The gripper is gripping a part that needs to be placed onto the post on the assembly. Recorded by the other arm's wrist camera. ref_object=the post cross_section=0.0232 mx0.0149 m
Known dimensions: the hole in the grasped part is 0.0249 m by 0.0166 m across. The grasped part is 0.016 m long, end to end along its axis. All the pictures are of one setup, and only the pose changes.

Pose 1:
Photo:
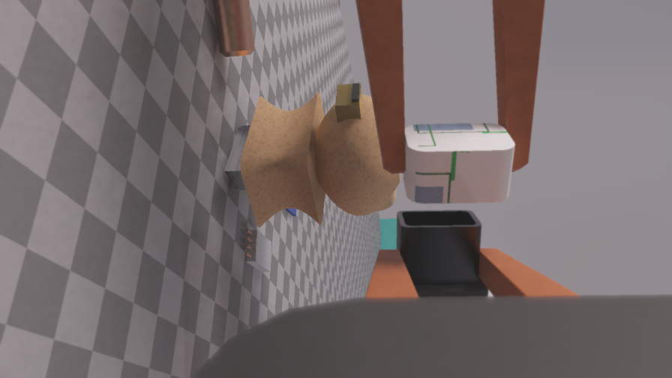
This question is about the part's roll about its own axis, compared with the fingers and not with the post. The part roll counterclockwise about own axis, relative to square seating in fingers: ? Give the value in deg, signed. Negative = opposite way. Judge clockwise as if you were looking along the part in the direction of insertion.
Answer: -1

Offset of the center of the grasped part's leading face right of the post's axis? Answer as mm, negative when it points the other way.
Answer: 4.2

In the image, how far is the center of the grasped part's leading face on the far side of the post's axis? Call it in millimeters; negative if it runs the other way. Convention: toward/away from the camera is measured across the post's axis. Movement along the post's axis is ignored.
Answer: -0.1

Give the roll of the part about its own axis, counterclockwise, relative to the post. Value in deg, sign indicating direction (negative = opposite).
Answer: -1

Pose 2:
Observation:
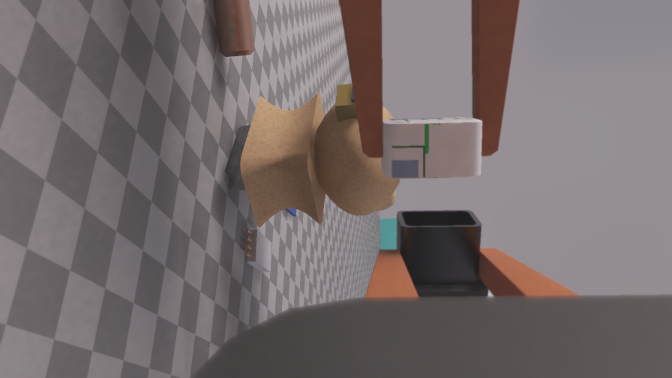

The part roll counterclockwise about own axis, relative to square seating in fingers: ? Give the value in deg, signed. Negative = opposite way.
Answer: 0

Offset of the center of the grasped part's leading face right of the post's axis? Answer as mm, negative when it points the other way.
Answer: -3.0

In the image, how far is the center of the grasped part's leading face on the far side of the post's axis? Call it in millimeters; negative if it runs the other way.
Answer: 8.2

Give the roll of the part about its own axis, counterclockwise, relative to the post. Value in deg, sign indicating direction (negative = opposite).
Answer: 0

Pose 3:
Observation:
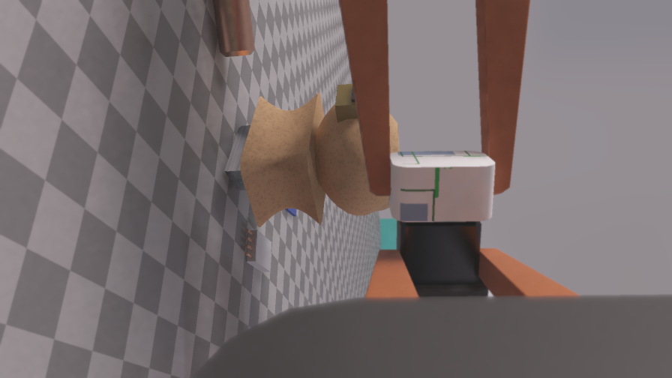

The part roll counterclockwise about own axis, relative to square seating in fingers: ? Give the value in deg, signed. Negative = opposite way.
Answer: 0

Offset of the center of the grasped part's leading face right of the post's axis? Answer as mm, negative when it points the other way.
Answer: 0.0

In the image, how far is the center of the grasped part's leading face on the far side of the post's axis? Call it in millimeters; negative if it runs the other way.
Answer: 0.0

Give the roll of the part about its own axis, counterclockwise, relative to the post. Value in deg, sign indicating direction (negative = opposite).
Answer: 0

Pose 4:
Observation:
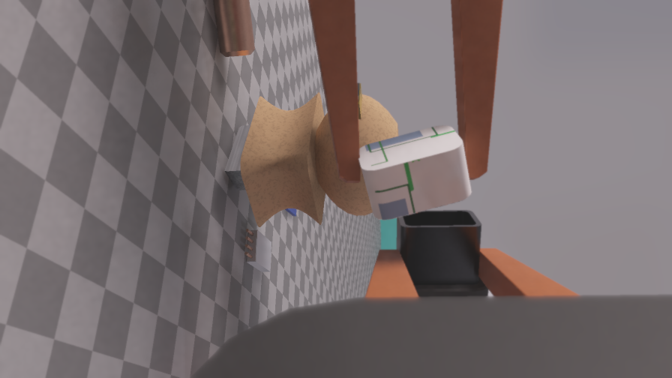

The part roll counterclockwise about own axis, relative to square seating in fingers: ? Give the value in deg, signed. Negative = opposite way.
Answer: 1

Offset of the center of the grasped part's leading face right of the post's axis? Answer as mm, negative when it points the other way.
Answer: -5.9

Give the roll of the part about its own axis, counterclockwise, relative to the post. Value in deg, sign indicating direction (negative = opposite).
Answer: 3

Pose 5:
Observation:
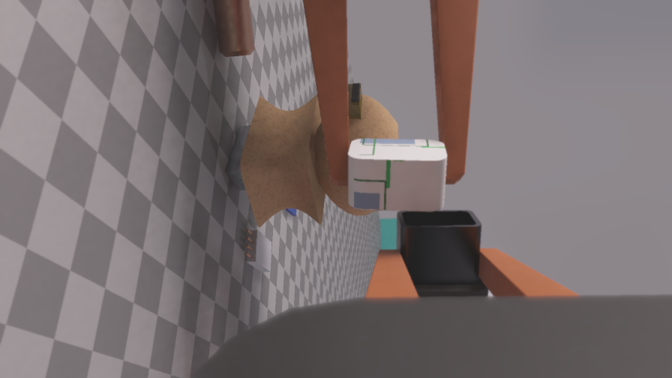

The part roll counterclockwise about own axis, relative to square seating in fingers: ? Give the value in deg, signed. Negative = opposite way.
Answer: -5

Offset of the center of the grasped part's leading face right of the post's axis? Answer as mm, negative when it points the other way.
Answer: -12.8

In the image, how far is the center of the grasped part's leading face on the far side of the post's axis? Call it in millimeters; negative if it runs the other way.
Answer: 6.1

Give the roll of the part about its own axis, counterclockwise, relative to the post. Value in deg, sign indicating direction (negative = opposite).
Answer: -5

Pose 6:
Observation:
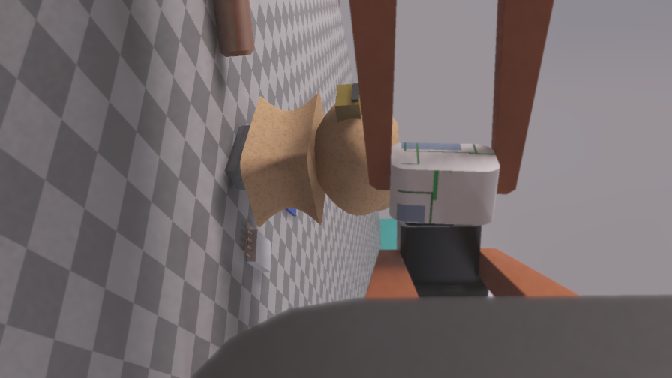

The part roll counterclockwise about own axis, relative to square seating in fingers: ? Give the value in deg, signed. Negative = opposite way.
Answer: 0

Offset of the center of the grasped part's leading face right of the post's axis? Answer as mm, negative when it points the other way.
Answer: 0.3

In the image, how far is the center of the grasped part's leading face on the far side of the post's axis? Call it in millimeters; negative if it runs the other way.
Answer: -4.6

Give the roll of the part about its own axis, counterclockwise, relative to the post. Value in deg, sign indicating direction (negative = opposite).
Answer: -6

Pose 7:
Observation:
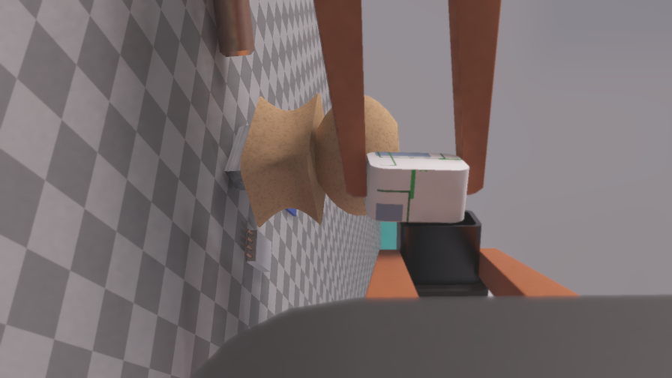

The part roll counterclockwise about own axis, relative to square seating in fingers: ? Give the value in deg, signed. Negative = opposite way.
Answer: 0

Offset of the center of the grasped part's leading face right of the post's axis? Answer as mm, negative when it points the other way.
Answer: -7.6

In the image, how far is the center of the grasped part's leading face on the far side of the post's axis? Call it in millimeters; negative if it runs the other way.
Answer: 3.0

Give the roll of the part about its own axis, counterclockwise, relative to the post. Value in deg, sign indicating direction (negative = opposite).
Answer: 2

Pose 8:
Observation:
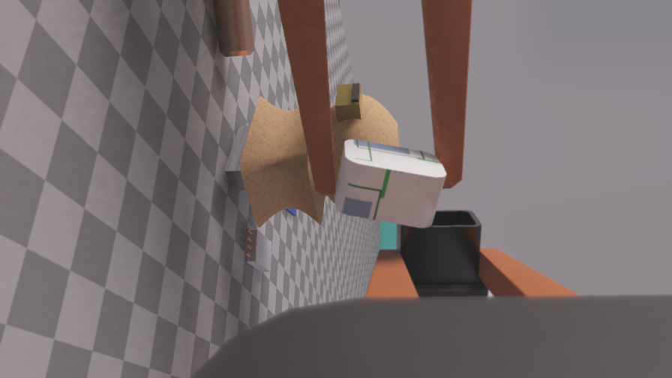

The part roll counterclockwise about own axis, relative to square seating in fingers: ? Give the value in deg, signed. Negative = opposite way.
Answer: -1

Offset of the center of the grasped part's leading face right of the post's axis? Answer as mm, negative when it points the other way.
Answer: -16.5

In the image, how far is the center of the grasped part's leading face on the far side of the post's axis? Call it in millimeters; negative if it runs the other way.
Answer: -2.3

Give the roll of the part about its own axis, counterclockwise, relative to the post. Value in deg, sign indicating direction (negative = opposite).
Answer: 1
